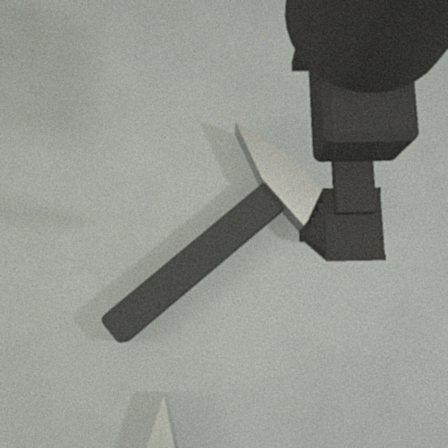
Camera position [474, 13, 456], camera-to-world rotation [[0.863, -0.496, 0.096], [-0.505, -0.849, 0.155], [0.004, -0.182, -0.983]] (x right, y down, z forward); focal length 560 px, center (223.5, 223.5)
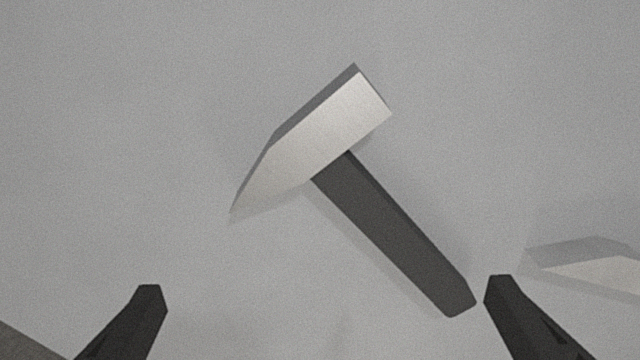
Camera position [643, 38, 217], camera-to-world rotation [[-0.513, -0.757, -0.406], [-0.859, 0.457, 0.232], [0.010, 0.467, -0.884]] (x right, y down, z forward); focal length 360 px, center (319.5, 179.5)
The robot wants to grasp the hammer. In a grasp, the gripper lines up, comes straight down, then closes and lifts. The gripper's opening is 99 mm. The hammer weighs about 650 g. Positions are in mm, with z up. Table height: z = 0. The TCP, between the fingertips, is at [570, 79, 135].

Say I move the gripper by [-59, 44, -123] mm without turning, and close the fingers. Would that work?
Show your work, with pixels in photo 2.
Open fingertips: [239, 241] and [379, 237]
Their height above the table: 11 mm
Way in: a finger hits the hammer at [390, 253].
Answer: No

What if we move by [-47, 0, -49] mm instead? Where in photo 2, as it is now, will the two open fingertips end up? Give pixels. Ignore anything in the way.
[269, 281] and [474, 275]

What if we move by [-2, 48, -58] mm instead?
[138, 247] and [341, 241]

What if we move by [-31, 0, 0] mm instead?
[226, 353] and [514, 345]

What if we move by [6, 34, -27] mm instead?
[115, 269] and [367, 262]

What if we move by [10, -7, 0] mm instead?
[160, 267] and [498, 257]
